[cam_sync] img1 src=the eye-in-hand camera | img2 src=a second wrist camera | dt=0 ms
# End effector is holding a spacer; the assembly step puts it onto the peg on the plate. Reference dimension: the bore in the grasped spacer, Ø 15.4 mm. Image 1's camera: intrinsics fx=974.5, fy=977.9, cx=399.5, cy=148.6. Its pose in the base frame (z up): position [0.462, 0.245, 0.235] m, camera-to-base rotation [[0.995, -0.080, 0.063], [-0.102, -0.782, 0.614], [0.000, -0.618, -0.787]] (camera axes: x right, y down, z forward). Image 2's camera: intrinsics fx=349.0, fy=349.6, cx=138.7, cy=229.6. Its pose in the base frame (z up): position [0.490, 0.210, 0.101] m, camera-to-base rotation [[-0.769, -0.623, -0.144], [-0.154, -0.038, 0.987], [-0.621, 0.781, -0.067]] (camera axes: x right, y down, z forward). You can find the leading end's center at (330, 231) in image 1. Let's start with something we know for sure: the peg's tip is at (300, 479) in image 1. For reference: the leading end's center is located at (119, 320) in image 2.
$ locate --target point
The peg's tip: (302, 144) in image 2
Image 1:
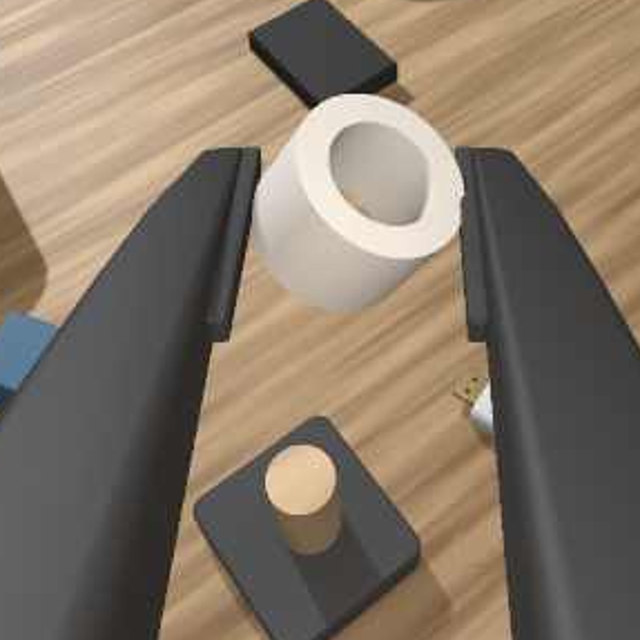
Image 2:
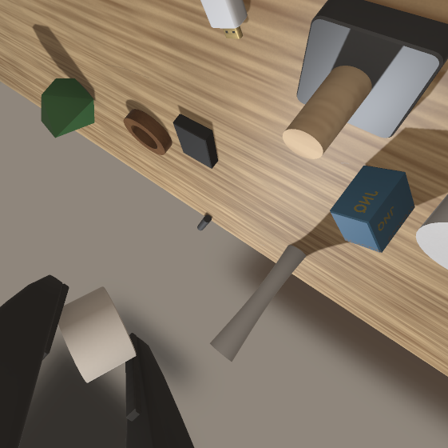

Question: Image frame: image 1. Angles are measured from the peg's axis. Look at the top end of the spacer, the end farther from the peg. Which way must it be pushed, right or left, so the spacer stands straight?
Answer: Left
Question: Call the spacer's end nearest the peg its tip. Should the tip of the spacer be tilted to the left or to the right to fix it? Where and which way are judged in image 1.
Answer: The tip should be tilted to the right.
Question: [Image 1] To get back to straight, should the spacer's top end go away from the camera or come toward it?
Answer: Away
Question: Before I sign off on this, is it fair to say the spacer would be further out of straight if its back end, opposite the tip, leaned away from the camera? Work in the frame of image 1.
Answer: No
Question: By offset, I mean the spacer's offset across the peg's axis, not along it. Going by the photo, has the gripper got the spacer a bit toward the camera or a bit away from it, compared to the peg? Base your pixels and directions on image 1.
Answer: A bit away from the camera, 3.6 mm.
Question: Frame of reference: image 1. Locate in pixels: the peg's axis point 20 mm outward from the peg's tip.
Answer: (292, 441)
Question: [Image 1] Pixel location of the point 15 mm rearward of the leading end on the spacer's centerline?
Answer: (376, 179)
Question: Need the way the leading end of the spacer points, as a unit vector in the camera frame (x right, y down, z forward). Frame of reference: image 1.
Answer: [-0.46, 0.51, 0.73]
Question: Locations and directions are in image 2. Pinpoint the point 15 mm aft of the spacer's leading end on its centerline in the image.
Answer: (76, 342)
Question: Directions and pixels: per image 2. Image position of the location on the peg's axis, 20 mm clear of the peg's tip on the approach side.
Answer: (266, 191)
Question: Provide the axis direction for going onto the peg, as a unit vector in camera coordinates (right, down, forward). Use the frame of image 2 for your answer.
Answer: [0.62, -0.78, 0.07]
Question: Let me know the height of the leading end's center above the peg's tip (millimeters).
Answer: 82.5 mm
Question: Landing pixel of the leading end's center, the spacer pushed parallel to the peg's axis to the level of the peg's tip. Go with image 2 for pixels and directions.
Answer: (270, 126)
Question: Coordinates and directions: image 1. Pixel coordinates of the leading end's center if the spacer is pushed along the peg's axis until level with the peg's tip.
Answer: (352, 451)
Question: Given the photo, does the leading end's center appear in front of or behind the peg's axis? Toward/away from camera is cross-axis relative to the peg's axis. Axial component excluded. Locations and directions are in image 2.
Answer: behind
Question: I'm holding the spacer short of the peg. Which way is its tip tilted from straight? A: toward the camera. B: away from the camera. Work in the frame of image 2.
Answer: B
